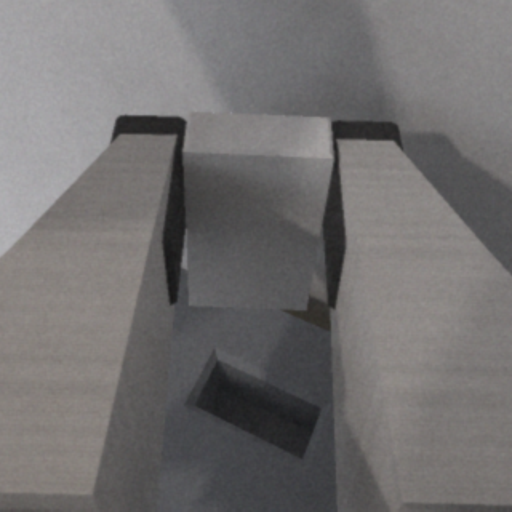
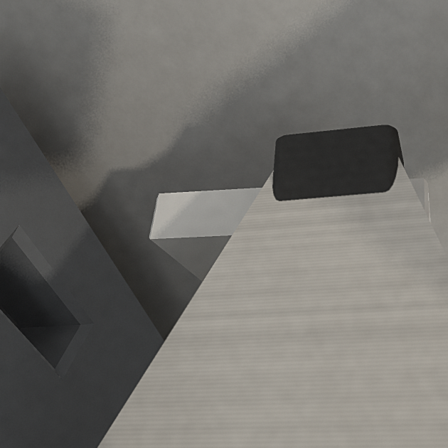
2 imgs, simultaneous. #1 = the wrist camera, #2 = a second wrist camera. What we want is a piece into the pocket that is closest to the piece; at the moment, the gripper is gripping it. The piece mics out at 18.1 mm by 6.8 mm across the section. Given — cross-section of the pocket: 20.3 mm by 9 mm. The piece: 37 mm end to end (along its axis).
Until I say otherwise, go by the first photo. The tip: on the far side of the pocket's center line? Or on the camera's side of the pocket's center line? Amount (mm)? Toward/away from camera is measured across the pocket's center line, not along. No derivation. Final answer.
7.7 mm to the far side
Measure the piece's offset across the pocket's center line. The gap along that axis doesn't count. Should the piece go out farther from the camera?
No
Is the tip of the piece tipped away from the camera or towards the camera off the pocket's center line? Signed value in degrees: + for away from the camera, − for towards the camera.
1
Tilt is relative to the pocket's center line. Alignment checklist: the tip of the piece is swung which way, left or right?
left
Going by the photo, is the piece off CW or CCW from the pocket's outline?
It's off 24° CCW.
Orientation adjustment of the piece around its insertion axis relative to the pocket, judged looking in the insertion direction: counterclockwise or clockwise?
clockwise
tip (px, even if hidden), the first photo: (248, 289)
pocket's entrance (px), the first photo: (258, 403)
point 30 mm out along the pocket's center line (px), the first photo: (262, 312)
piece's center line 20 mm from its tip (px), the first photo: (253, 213)
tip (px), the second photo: (181, 243)
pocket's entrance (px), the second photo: (41, 305)
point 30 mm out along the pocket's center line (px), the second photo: (226, 294)
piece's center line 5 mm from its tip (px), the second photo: (213, 241)
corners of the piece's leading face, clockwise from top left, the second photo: (156, 198), (207, 247), (202, 281), (149, 237)
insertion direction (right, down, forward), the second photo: [-0.99, 0.07, 0.15]
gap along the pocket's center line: 23.0 mm
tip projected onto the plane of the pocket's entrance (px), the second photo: (44, 253)
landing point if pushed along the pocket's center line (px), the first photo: (247, 359)
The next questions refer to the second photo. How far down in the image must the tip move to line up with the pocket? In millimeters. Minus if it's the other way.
8.0
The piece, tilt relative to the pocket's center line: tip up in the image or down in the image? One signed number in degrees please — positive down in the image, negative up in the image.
-2
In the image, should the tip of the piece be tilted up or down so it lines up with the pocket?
down
